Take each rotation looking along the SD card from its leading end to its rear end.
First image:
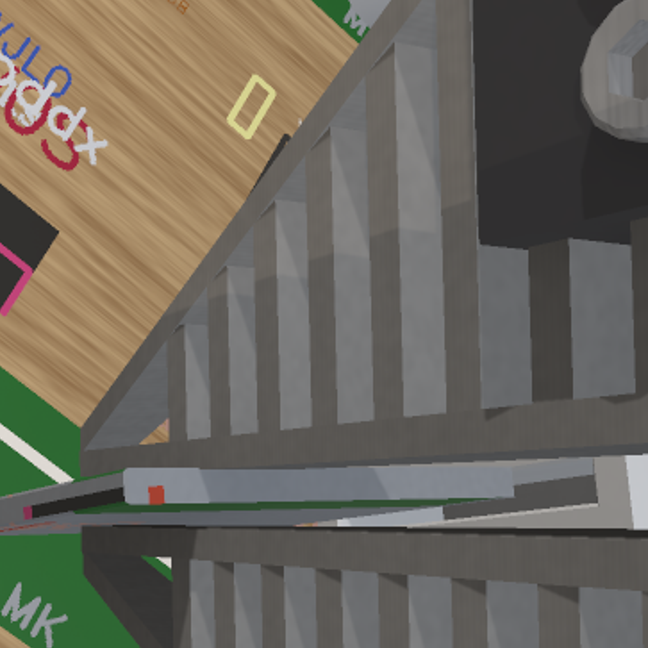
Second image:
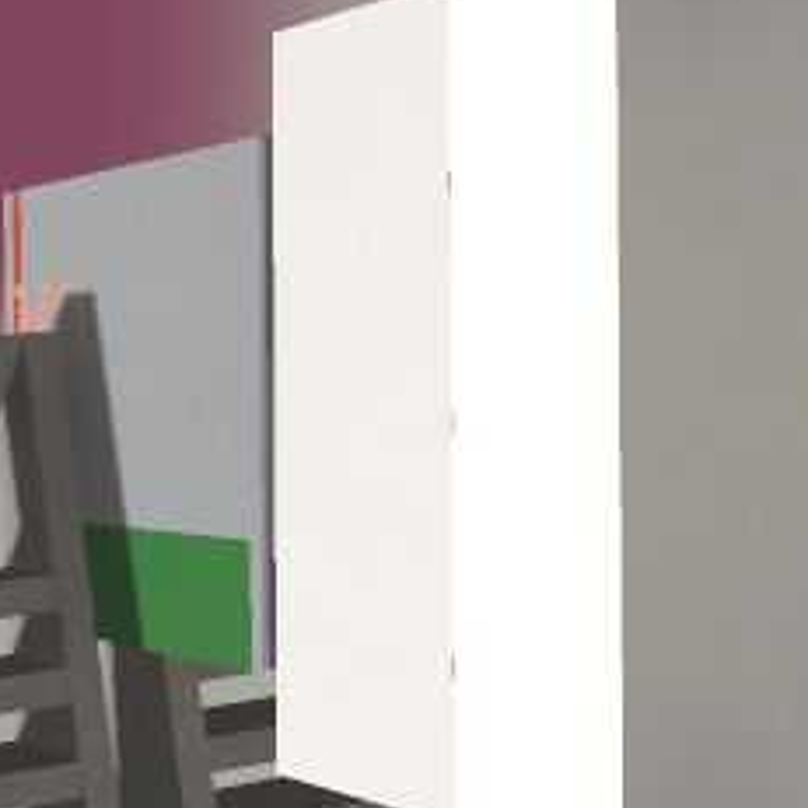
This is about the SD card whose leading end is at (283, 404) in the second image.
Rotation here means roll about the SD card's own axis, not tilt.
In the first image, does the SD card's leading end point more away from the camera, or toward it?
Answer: away
